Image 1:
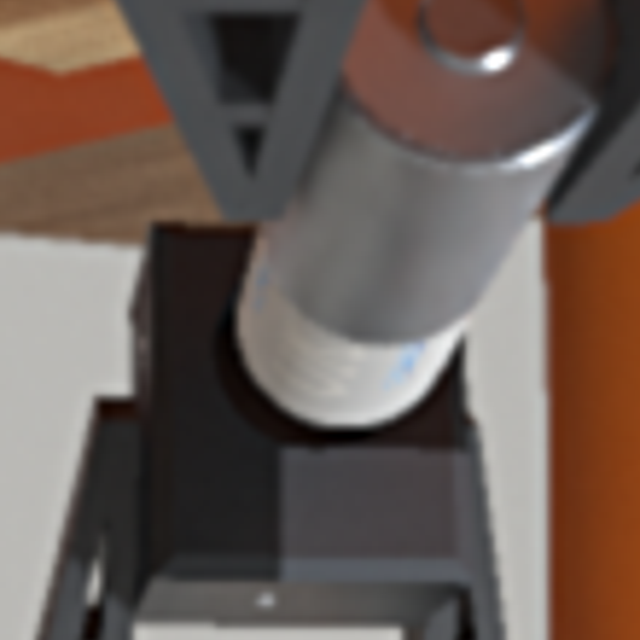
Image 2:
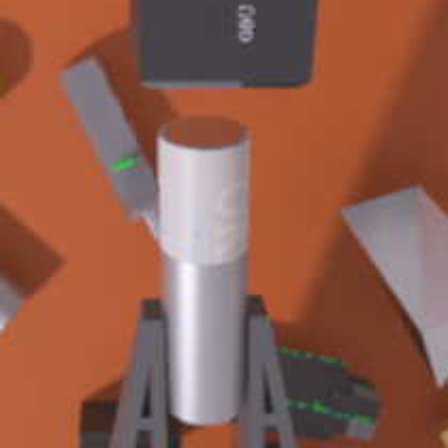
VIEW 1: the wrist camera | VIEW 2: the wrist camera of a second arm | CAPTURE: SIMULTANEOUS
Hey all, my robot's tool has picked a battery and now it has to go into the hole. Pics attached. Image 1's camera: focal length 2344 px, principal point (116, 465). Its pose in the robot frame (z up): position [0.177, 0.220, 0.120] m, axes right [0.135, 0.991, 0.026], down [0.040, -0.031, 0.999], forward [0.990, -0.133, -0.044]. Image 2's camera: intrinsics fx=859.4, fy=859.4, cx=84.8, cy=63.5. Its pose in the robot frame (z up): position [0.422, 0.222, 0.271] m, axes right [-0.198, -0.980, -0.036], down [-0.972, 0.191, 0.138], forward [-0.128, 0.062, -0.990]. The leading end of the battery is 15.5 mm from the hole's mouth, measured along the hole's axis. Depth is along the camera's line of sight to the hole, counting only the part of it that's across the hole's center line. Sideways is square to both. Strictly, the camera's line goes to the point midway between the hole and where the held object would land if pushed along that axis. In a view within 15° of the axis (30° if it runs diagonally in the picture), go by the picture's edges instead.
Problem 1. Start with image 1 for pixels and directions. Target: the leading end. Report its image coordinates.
(342, 325)

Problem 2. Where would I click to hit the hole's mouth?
(313, 351)

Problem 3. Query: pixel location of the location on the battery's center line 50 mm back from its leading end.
(431, 116)

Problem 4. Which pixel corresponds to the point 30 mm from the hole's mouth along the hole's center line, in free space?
(367, 253)

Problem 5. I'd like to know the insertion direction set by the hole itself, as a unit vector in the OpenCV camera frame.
[-0.07, 0.22, 0.97]

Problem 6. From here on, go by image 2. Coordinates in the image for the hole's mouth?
(207, 55)

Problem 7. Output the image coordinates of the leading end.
(203, 131)

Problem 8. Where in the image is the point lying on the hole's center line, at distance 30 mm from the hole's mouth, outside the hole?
(200, 191)

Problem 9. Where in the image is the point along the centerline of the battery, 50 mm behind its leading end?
(203, 341)

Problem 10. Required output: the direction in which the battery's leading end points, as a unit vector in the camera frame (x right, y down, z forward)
[-0.04, -0.95, -0.31]

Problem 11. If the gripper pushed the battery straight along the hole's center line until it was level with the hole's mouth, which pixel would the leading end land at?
(207, 58)

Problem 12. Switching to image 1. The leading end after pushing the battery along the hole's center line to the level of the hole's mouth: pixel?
(316, 371)

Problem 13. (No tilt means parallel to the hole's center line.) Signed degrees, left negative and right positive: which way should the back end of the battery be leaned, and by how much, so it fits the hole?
+2°

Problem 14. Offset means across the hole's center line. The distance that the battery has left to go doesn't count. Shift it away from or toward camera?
Away

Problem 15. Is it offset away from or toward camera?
Toward
